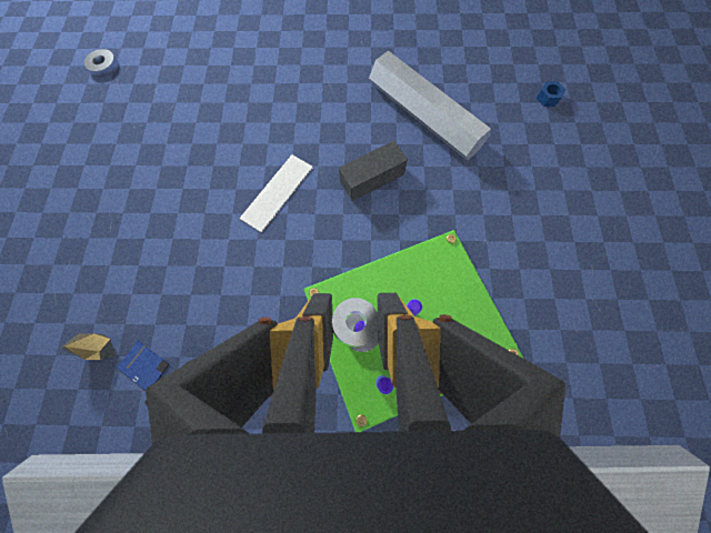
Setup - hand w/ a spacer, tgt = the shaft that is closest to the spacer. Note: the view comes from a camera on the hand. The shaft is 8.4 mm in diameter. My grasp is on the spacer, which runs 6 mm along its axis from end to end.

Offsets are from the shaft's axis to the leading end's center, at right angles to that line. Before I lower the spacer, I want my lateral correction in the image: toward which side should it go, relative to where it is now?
The right.

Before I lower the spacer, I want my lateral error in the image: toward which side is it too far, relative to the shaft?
The left.

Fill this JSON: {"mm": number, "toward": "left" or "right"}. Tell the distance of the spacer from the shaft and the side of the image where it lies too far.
{"mm": 4.2, "toward": "left"}

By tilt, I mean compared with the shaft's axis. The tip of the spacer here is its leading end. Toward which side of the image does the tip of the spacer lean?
Left

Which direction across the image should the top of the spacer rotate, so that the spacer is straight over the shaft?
Left

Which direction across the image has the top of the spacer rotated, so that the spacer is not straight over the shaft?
Right

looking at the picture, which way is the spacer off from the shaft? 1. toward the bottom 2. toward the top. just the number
2

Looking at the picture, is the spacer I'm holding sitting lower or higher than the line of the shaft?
higher
